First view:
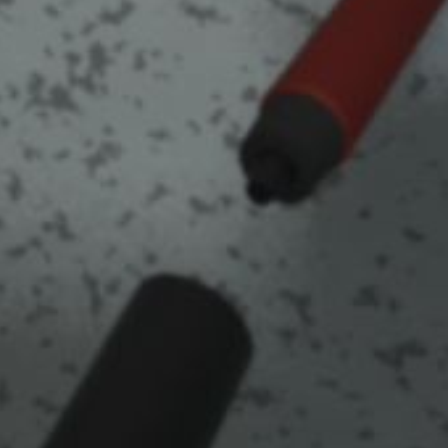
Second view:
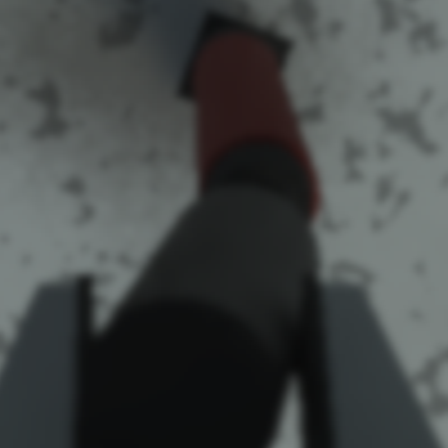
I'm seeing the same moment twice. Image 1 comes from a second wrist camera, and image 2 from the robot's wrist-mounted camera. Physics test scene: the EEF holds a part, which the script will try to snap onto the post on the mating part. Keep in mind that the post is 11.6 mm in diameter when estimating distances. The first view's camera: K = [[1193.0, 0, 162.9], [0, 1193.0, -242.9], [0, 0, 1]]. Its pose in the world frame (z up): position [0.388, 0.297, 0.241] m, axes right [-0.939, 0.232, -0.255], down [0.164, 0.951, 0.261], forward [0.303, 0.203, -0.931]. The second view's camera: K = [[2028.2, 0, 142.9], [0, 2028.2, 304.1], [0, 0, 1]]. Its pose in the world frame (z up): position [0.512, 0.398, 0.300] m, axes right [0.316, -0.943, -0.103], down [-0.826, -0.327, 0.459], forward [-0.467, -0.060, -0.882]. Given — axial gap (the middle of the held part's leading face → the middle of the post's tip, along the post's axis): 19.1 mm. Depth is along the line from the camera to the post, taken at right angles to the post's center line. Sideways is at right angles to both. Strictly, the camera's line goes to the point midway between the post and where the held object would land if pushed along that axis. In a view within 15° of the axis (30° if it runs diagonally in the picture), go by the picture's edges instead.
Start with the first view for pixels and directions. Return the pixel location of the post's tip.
(257, 193)
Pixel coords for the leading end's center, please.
(193, 323)
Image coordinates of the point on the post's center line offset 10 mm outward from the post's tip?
(220, 247)
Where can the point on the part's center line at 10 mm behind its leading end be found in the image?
(151, 402)
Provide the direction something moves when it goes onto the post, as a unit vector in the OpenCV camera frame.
[0.48, -0.29, 0.83]
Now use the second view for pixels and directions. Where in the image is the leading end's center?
(242, 263)
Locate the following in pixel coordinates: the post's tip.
(264, 223)
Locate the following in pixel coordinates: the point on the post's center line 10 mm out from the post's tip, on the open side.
(268, 244)
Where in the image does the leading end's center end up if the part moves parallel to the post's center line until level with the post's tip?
(237, 220)
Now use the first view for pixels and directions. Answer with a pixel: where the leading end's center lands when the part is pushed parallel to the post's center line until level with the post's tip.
(267, 213)
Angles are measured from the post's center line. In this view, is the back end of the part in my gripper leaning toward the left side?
No
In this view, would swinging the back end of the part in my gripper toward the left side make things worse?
No
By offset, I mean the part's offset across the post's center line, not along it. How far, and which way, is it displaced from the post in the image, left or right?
2.2 mm right
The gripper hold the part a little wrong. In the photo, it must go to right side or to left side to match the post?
Left side
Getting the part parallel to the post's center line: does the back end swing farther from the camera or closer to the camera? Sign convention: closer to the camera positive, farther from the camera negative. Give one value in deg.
4.4
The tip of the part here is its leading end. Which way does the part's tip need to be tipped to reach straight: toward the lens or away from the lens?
Away from the lens, by 4.4°.
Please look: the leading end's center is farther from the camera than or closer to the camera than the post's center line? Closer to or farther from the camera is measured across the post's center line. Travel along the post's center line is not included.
Farther
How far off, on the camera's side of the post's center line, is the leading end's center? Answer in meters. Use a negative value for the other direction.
-0.0016
